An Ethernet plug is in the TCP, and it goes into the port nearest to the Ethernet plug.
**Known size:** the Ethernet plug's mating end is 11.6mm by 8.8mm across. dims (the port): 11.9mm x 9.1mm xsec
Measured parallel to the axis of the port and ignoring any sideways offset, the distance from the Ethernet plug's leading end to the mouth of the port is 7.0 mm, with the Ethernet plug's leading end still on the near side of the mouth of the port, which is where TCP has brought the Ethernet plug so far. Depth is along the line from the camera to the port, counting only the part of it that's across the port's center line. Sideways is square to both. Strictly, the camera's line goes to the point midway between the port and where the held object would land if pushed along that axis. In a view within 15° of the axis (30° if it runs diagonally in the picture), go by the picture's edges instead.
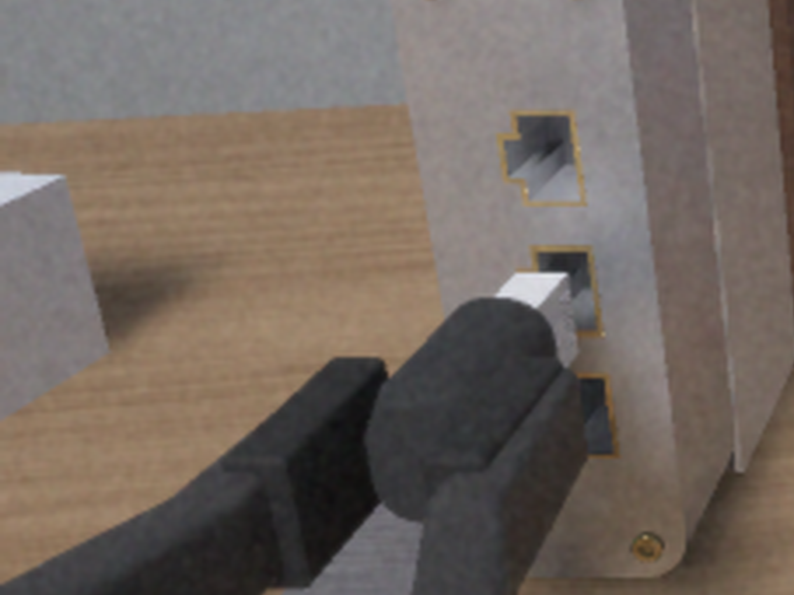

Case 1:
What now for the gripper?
It's lined up and straight, so guide it straight in.
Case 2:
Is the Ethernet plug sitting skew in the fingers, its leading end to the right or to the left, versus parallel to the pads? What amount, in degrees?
0 degrees
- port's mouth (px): (567, 291)
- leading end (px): (548, 312)
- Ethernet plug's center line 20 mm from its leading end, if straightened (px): (491, 380)
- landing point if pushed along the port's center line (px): (566, 291)
